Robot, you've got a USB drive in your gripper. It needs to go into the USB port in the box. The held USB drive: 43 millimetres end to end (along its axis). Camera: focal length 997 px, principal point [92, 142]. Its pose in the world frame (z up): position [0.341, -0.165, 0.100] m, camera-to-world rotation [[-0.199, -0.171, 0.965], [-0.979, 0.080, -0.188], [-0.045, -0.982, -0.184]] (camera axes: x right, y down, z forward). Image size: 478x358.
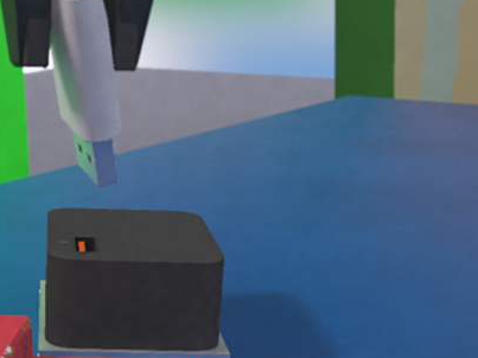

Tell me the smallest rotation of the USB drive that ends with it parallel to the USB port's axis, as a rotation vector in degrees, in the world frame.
[13, 16, 2]
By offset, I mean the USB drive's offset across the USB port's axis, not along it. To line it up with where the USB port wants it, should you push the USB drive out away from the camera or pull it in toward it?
Push out
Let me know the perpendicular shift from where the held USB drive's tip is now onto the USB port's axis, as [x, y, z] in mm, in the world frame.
[28.3, -3.9, 0.1]
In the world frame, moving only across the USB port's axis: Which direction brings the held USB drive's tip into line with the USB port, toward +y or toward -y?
-y
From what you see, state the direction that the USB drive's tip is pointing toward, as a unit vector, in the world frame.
[0.28, -0.14, -0.95]
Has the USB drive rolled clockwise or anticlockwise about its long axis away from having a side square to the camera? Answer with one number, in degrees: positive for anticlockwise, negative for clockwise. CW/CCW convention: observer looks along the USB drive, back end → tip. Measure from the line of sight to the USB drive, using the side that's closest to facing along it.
18
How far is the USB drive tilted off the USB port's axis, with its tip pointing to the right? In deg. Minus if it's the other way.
9
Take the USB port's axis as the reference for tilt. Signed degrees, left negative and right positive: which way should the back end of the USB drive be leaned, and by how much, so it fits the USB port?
+9°
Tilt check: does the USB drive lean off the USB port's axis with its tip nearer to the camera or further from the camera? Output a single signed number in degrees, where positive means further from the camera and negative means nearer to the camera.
18
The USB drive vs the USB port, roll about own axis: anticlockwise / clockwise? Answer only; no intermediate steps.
anticlockwise
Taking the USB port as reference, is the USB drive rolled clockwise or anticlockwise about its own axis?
anticlockwise
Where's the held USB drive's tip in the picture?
[97, 173]
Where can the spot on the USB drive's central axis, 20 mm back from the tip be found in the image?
[85, 90]
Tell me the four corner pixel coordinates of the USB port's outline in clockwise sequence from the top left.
[74, 237], [94, 237], [97, 252], [75, 251]
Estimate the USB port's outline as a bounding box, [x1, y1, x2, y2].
[74, 237, 97, 252]
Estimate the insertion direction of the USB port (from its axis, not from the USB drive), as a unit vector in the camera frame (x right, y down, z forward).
[-0.04, 0.98, 0.18]
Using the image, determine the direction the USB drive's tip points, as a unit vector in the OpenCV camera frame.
[0.13, 0.87, 0.47]
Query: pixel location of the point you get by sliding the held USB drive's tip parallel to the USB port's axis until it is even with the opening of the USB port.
[93, 281]
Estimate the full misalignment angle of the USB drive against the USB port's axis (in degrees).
21
